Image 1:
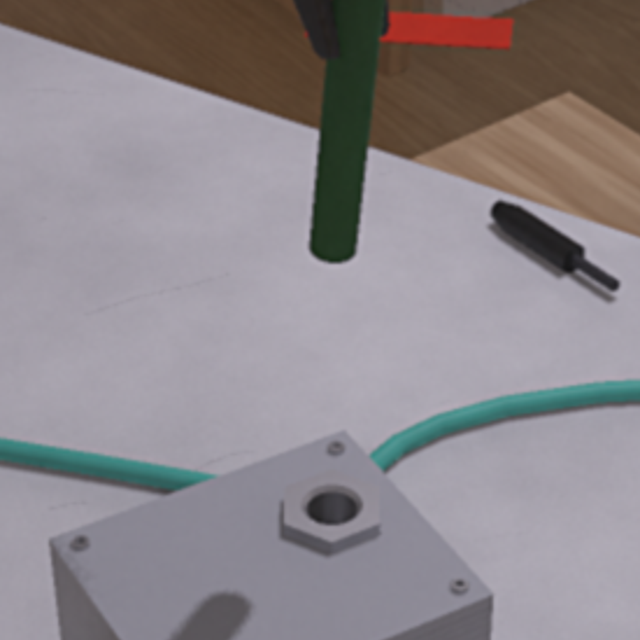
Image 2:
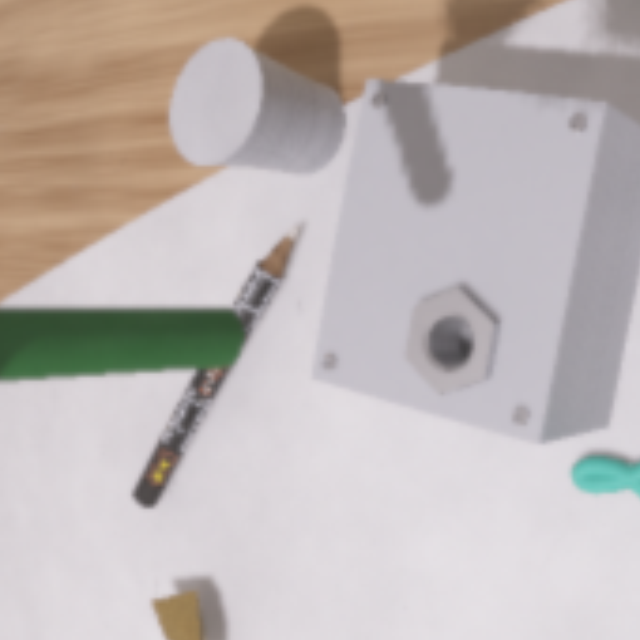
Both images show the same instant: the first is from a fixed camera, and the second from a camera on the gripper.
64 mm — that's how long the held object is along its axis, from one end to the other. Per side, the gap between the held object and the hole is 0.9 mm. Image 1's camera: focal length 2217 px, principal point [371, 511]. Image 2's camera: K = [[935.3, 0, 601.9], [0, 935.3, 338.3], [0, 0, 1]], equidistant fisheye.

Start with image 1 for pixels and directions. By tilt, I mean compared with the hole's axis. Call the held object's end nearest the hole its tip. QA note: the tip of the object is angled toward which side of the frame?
Left
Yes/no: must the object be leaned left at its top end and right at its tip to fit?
yes
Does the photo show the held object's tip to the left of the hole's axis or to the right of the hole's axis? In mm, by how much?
0.3 mm right
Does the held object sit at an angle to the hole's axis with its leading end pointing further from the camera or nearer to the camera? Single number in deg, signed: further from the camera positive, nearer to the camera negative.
3
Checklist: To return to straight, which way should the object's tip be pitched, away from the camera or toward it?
The tip should be pitched 3° toward the camera.
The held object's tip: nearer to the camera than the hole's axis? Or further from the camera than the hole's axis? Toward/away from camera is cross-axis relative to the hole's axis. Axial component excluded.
Nearer
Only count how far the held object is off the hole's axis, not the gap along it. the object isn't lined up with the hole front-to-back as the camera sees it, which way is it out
forward, toward the camera
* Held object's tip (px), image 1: [332, 248]
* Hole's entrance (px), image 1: [331, 504]
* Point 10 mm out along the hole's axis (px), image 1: [331, 471]
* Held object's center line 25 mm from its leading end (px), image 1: [343, 148]
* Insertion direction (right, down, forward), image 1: [-0.01, 0.75, 0.66]
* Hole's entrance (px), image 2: [447, 341]
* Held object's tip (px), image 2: [224, 337]
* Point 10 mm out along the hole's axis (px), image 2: [425, 341]
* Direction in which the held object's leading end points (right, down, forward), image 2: [0.44, -0.03, 0.90]
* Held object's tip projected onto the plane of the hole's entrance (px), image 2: [442, 337]
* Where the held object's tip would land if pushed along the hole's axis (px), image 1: [333, 509]
